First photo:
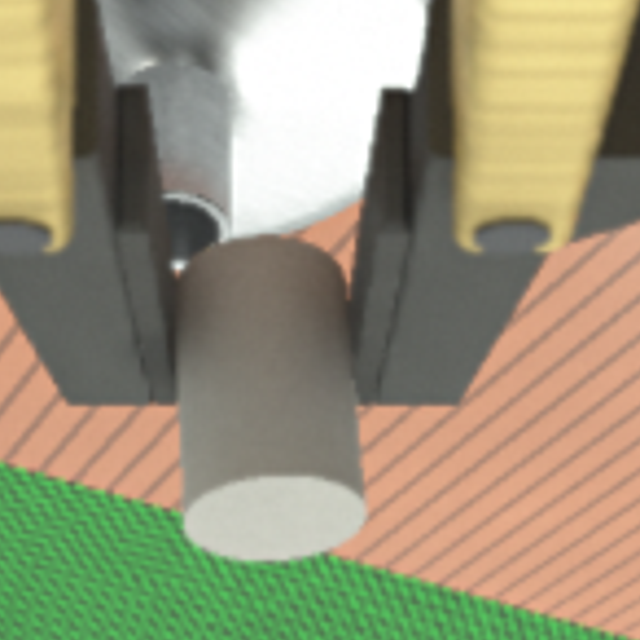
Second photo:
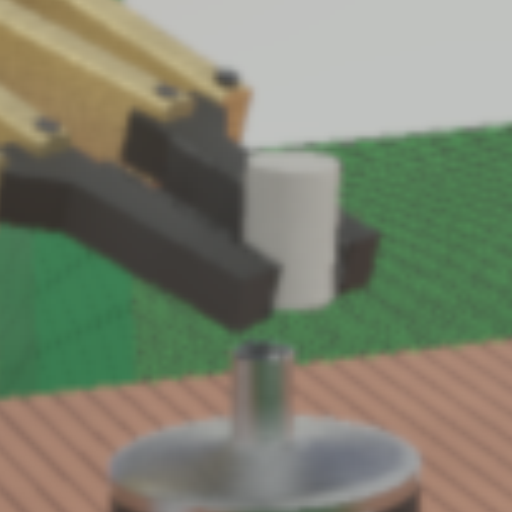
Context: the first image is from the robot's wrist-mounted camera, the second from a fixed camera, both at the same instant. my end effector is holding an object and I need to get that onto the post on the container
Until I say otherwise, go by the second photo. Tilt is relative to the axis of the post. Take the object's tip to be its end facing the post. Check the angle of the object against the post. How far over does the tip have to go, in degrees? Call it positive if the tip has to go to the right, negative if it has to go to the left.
+4°

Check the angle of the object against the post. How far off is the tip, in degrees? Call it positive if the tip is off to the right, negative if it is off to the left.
-4°

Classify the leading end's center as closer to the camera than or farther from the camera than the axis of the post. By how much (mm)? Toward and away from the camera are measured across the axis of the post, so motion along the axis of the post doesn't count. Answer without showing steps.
6 mm farther

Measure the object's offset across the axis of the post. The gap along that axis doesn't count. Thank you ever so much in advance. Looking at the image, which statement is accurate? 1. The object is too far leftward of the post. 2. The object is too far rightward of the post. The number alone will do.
2

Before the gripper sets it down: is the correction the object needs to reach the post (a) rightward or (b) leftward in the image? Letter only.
b
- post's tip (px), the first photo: (172, 232)
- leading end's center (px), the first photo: (259, 285)
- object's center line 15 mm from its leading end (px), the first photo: (270, 446)
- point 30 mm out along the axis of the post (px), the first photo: (168, 544)
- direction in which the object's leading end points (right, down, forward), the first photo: [-0.06, -0.93, 0.37]
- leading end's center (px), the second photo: (285, 298)
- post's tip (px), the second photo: (261, 350)
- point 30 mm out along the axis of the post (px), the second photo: (258, 158)
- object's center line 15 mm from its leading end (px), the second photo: (291, 203)
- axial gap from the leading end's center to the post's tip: 7 mm
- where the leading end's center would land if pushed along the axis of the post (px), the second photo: (286, 339)
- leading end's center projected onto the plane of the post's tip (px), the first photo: (258, 221)
